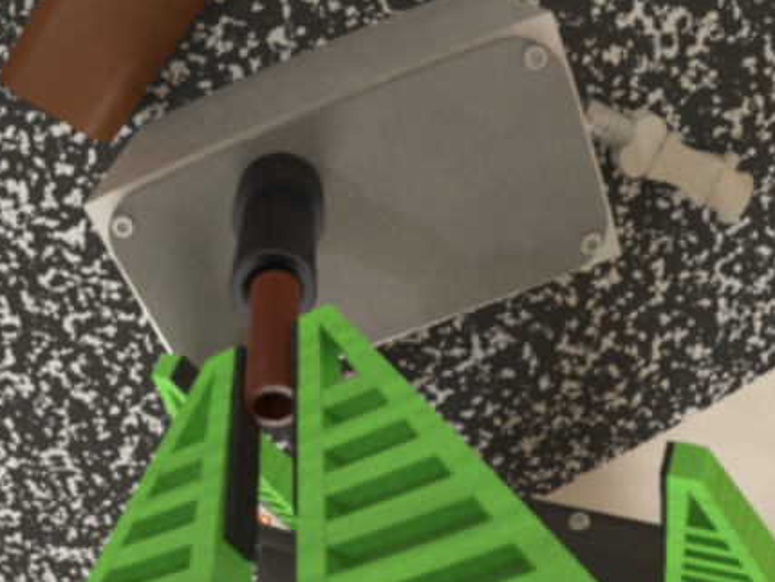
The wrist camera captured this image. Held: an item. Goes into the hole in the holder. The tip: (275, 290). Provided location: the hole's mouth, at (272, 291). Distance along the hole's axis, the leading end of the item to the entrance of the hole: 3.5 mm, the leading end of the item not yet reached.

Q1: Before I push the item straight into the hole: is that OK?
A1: Not yet. Swing the item's rear end 8.6° to the near side, pivoting on its tip. Shift the item 1.8 mm to the far side. Then slide it straight in.
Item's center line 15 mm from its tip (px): (274, 357)
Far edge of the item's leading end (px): (273, 310)
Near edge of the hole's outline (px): (274, 267)
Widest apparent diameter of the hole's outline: 53 px
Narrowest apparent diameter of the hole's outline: 47 px
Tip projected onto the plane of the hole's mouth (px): (275, 280)
